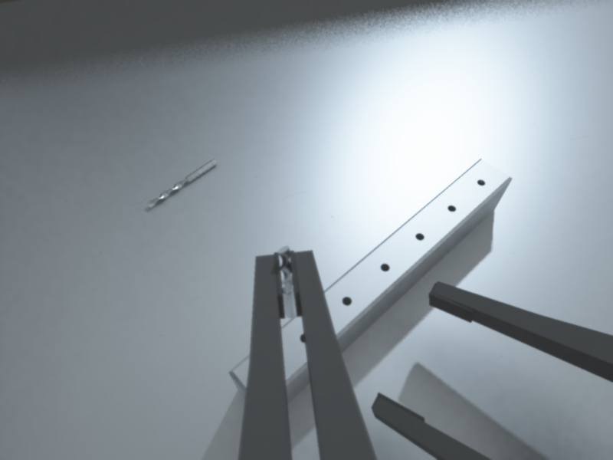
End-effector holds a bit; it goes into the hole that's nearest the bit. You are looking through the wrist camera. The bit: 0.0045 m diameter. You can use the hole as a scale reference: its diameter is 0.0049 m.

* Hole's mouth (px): (305, 338)
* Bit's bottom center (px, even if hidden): (290, 314)
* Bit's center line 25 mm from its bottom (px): (287, 289)
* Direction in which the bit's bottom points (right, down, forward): [0.01, 0.56, 0.83]
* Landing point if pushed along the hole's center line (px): (291, 325)
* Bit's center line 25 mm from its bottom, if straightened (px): (287, 289)

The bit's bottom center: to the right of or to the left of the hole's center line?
Left

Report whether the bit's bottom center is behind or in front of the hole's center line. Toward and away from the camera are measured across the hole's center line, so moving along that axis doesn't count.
Behind
